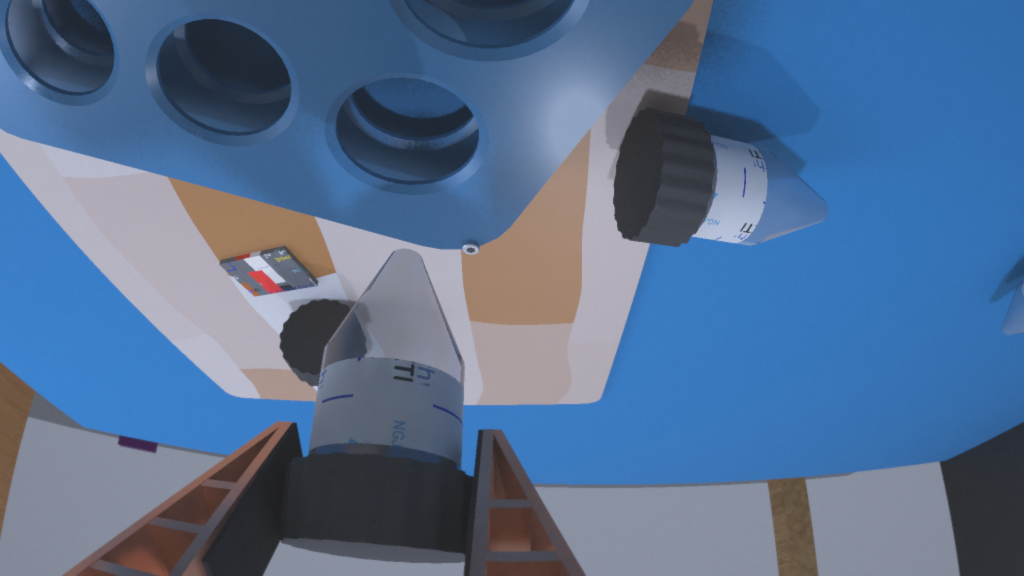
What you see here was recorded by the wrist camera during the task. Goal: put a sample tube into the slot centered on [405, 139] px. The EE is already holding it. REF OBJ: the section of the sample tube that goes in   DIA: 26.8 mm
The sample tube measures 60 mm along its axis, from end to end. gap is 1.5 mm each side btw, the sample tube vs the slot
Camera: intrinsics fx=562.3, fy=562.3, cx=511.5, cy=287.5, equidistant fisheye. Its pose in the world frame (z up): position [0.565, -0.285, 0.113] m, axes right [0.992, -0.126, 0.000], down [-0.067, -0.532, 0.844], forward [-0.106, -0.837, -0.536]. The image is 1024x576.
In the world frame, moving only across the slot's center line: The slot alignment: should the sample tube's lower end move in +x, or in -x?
+x

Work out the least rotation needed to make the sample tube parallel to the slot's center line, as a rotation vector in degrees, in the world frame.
[0, 0, 0]

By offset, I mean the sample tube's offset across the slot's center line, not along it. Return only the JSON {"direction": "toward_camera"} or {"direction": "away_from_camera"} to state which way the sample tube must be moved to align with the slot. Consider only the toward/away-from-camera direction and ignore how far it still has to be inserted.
{"direction": "toward_camera"}

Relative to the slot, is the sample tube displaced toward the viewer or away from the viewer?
Away from the viewer

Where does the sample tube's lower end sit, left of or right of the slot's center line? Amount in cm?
Right, 0.4 cm

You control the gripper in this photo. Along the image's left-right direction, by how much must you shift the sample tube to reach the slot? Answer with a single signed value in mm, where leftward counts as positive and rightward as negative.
+4 mm

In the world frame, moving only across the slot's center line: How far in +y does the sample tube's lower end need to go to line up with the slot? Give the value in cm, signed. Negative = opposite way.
1.8

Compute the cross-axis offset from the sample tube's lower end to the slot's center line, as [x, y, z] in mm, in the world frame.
[3.0, 18.0, 0.0]
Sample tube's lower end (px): [406, 258]
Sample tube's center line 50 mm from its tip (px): [381, 499]
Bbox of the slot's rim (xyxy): [334, 81, 478, 188]
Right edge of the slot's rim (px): [477, 151]
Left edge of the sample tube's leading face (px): [390, 255]
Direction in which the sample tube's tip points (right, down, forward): [0.00, -0.84, 0.54]
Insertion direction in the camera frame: [0.00, -0.84, 0.54]
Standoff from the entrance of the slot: 1.6 cm
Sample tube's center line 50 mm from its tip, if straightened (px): [381, 499]
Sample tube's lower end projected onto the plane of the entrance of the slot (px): [414, 199]
